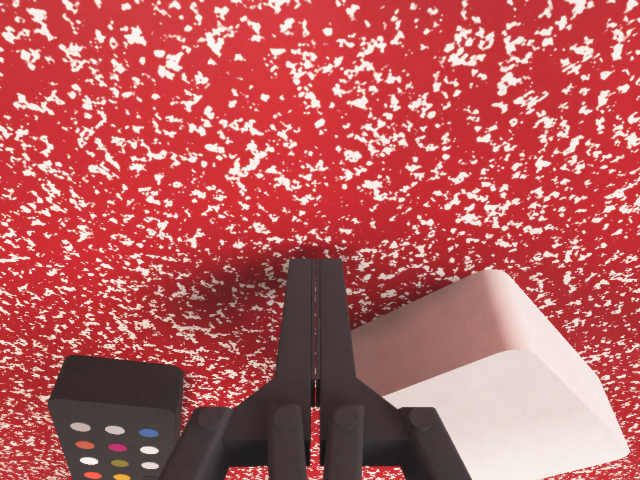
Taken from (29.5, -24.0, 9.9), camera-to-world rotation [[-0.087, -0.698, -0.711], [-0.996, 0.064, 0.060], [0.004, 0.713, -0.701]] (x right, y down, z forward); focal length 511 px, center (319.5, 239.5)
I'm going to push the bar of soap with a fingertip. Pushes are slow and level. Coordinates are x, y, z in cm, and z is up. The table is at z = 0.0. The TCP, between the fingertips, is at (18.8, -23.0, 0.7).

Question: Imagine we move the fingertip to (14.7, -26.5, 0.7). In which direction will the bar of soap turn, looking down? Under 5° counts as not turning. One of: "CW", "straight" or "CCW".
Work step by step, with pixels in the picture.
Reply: The push goes from (315, 275) to (432, 349).
In the picture, it goes mostly right.
The center of mass is at (487, 397). Projected to the push's height, it's at (483, 380).
The push's line passes through the center of mass.
Pushing right, through the center of mass, slides it with almost no turn.
Answer: straight
